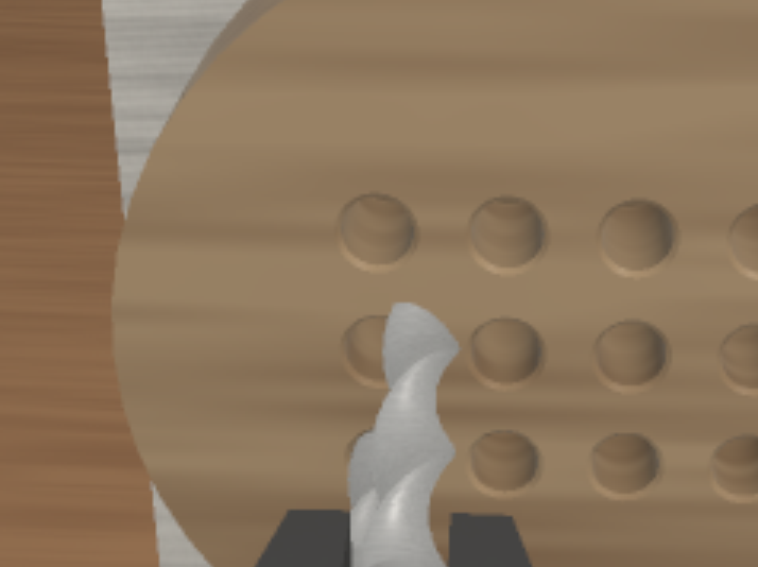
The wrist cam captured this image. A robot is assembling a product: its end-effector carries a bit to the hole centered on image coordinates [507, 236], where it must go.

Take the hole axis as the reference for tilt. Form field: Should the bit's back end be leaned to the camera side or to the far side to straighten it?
The back end should be leaned 4° to the camera side.

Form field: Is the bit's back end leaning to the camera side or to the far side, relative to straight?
The back end leans 4° to the far side.

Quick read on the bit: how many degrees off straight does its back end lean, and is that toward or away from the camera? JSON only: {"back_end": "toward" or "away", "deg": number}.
{"back_end": "away", "deg": 4}

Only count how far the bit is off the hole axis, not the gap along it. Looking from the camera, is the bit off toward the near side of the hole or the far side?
Far side

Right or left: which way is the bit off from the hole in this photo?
It's off to the left.

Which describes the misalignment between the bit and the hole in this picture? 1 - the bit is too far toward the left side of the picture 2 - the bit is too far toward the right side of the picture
1

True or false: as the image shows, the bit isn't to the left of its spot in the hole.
False
